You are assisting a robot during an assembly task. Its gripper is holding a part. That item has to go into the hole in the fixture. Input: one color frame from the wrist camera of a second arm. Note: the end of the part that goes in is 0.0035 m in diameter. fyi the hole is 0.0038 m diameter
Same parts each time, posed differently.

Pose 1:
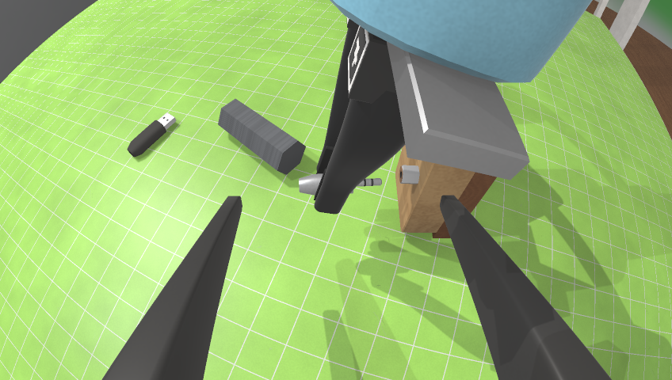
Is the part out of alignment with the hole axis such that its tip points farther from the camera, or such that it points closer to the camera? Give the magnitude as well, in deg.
5 degrees farther
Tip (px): (381, 181)
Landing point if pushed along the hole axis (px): (401, 182)

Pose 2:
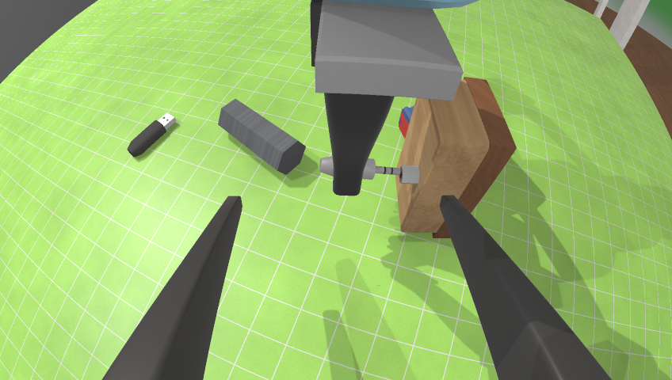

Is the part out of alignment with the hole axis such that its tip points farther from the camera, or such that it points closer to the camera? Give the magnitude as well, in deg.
10 degrees farther
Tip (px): (400, 171)
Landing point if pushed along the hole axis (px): (400, 171)

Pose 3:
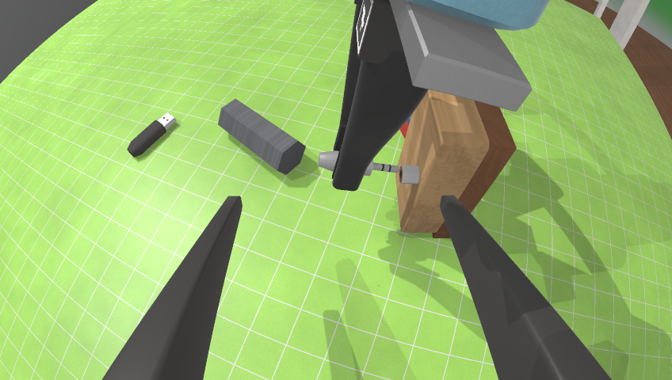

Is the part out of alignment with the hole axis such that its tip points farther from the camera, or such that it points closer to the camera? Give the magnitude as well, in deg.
7 degrees farther
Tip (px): (398, 169)
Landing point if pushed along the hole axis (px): (400, 169)

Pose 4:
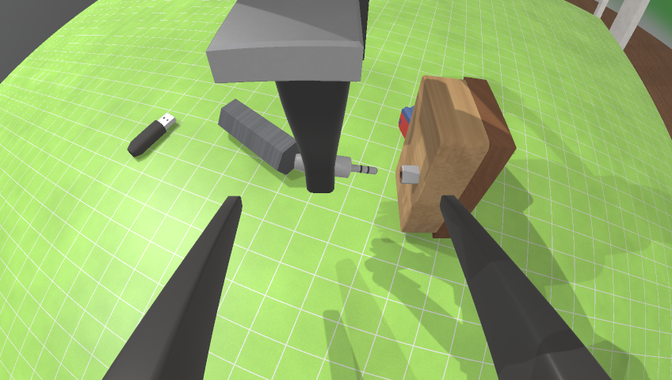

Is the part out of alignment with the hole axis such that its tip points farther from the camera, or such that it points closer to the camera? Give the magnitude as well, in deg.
13 degrees farther
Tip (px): (376, 171)
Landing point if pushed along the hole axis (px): (401, 172)

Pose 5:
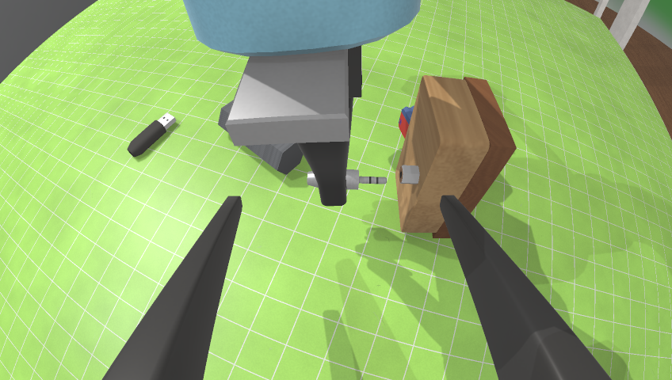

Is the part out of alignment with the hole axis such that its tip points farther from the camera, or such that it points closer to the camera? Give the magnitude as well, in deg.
0 degrees
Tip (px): (386, 180)
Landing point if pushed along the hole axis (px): (398, 181)

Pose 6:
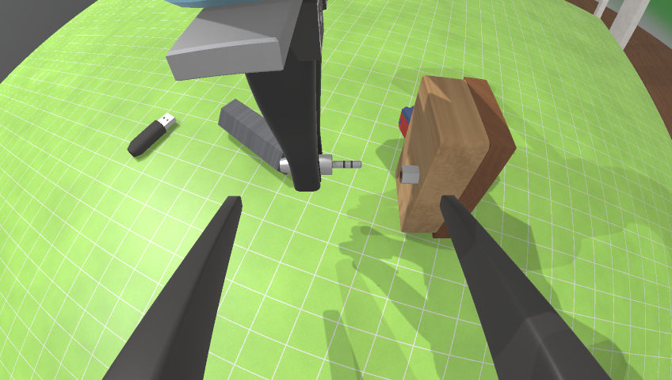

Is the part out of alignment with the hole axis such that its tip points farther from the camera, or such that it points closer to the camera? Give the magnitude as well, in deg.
3 degrees closer
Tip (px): (361, 164)
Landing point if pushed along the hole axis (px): (400, 165)

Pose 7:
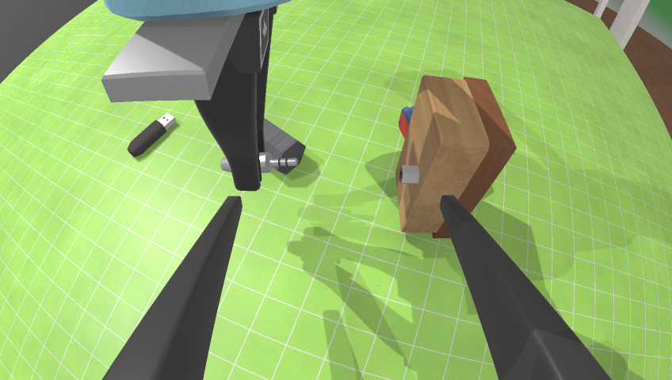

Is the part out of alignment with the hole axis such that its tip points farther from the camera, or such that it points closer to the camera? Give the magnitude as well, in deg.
11 degrees closer
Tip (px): (297, 161)
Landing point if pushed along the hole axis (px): (403, 165)

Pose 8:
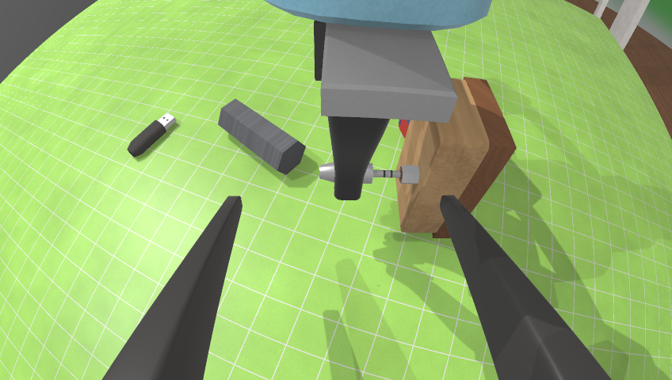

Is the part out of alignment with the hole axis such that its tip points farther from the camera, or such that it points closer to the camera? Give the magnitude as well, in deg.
0 degrees
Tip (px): (400, 174)
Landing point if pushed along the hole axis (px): (400, 174)
